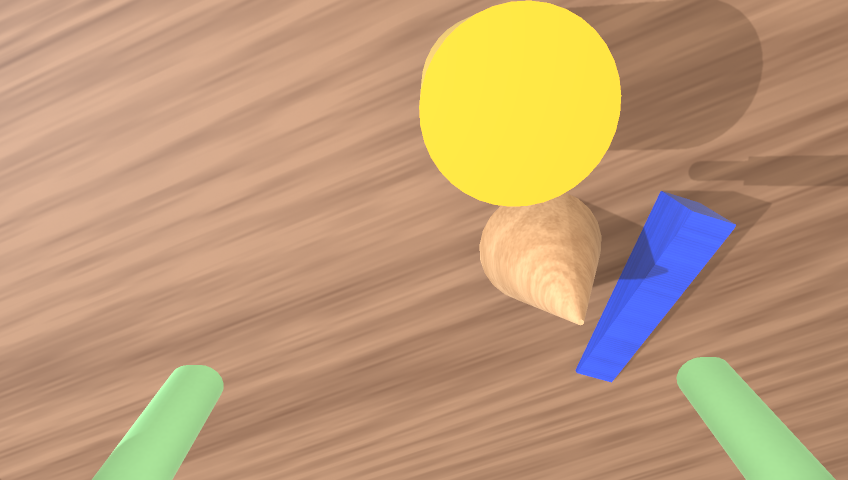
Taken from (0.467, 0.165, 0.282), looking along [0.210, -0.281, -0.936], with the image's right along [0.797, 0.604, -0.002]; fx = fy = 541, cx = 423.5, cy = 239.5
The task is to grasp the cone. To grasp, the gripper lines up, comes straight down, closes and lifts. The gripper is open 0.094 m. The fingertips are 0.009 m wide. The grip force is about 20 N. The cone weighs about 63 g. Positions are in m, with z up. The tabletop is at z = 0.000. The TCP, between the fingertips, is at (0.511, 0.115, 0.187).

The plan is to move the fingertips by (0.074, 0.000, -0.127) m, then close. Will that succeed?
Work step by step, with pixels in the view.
Open fingertips: (461, 299) and (667, 296)
Their height above the table: 0.060 m
Way in: clear.
The fingers overlap it by 0.024 m from their tips.
Width at the pads: 0.020 m
Once gripped, the pads press on it about 20° from head-on.
Weight: about 63 g
Center of mass: (548, 263), 0.001 m horizontally from the middle of where it's gripped
The pads can hold that.
Answer: Yes

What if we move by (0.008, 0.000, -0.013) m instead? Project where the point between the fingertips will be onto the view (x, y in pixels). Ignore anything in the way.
(473, 364)

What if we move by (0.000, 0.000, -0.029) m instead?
(444, 312)

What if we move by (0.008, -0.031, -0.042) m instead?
(401, 379)

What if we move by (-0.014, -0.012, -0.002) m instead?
(362, 380)
